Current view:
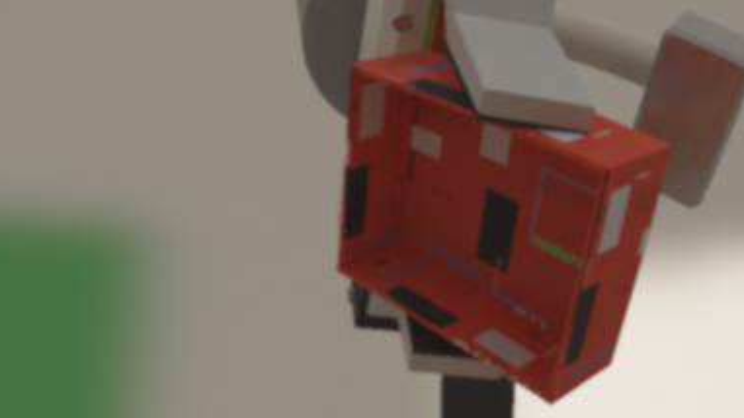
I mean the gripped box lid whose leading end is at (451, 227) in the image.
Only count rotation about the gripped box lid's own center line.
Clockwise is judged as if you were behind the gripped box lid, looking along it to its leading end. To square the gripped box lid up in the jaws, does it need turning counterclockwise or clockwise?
counterclockwise
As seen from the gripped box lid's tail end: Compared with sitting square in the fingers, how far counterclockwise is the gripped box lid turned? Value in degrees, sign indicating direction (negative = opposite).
-9
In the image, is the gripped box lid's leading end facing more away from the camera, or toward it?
toward
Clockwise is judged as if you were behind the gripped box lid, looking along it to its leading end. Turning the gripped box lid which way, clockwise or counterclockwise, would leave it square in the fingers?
counterclockwise
